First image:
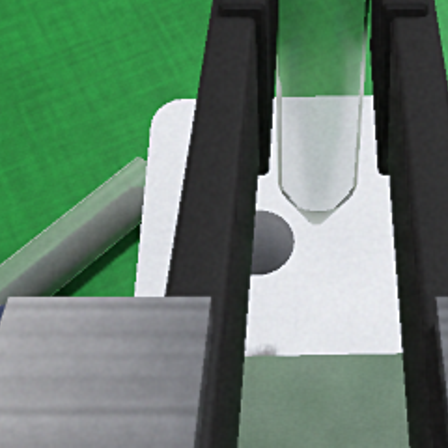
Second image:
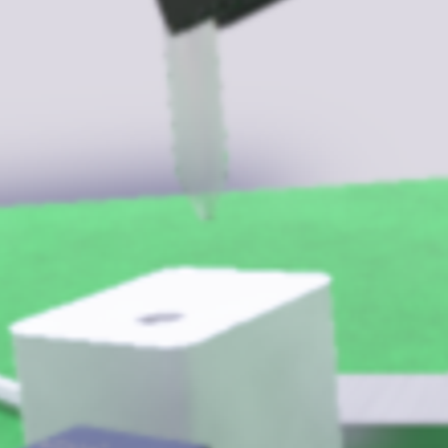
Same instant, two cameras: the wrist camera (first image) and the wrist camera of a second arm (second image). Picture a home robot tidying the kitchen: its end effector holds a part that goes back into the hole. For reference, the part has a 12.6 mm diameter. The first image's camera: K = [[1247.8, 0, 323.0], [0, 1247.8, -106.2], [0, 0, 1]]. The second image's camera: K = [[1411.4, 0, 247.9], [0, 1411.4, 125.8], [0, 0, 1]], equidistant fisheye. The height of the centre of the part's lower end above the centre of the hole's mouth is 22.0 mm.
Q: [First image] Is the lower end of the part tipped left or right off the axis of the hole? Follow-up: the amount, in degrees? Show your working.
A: Lower end at (316, 216)
30 mm back along its center line: (319, 101)
If it were straight, that would be at (315, 103)
The difference has a component of 4.3 px right
At about 6.91 px/mm, that's 4.3 / 6.91 = 0.6 mm
Its upper end leans asin(0.6 / 30) = 1° that way, so its lower end points left
=> Left, 1°
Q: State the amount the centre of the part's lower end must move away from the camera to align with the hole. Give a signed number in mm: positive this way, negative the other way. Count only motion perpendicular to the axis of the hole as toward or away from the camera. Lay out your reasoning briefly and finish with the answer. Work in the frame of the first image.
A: The first image: lower end at (316, 216), hole at (257, 242)
The second image: lower end at (206, 219), hole at (159, 318)
Let g be the gap along the axis, d the offset away from the first image's camera, and s the offset to the right in the first image
s ≈ 10.0 mm
In the first image it looks 3.1 mm out along the axis: 0.51 g + 0.86 d - 0.04 s = 3.1
In the second image it looks 22.1 mm out along the axis: 0.97 g + 0.13 d + 0.19 s = 22.1
Solving: g = 22.0 mm, d = -9.0 mm
=> 9.0
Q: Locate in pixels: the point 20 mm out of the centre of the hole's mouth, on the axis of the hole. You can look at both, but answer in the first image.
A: (253, 178)
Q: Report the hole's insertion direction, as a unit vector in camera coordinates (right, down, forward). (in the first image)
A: [0.00, 0.72, 0.69]
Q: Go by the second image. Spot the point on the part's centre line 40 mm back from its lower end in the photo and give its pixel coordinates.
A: (191, 50)
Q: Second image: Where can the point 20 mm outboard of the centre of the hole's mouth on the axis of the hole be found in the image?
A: (151, 235)
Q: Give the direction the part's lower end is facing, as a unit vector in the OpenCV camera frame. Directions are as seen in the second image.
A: [0.08, 0.99, 0.08]
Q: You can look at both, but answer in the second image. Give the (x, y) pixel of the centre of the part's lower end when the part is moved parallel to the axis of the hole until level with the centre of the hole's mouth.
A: (214, 309)
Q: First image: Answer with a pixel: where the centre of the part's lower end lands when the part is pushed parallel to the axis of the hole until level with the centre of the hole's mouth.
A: (316, 286)
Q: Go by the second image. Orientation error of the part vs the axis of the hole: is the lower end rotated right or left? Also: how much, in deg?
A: 0°
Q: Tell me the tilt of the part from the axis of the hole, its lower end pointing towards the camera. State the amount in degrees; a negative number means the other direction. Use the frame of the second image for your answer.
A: 1
